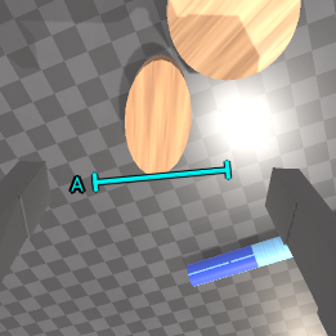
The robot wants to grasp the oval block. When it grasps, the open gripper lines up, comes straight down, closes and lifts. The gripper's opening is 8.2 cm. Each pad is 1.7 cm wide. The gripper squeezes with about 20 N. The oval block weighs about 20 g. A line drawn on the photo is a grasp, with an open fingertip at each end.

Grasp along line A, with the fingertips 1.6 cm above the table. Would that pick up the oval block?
No
